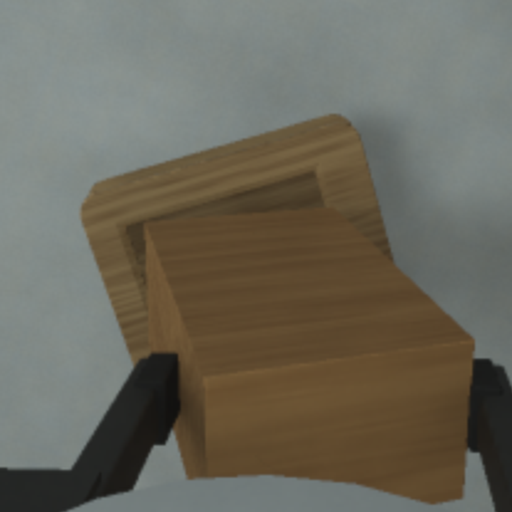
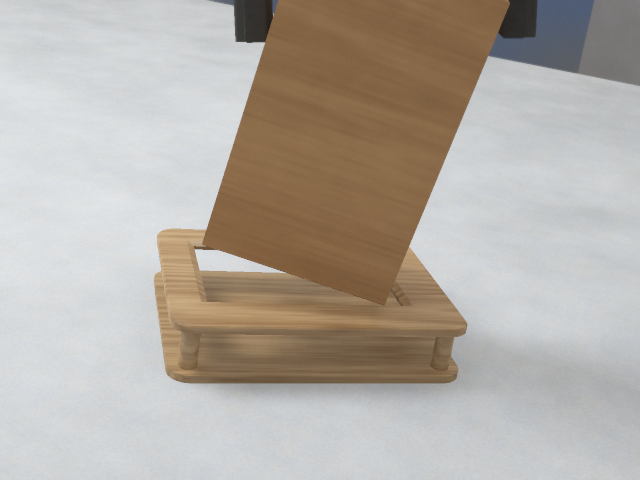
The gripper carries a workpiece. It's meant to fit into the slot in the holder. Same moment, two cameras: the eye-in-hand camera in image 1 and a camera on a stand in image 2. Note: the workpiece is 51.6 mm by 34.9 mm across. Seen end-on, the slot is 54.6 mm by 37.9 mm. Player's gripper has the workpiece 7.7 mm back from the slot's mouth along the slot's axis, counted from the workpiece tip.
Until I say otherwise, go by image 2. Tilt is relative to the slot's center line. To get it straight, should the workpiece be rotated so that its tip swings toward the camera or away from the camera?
Toward the camera
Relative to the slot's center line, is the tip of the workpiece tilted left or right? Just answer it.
Left
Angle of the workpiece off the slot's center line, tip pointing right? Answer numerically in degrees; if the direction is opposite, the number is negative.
-11
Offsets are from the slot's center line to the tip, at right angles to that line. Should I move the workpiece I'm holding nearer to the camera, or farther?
I should move it farther.
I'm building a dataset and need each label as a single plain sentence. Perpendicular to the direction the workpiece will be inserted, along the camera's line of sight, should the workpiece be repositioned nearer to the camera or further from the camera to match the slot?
It should be repositioned further from the camera.
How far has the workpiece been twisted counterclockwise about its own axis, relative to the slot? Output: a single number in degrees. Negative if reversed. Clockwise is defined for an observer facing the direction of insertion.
-16
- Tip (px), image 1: (242, 274)
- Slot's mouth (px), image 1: (240, 261)
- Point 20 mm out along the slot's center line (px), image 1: (241, 286)
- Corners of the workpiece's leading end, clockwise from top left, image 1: (144, 221), (333, 206), (330, 321), (148, 344)
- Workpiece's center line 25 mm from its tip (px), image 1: (264, 311)
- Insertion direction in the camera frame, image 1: [-0.13, -0.22, 0.97]
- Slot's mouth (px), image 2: (295, 271)
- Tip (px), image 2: (299, 249)
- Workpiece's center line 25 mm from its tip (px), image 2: (327, 170)
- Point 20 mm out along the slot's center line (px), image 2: (303, 206)
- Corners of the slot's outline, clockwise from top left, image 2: (194, 242), (368, 249), (404, 302), (207, 298)
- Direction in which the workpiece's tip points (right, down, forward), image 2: [-0.32, 0.86, 0.40]
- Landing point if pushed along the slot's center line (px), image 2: (296, 273)
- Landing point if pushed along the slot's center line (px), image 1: (241, 265)
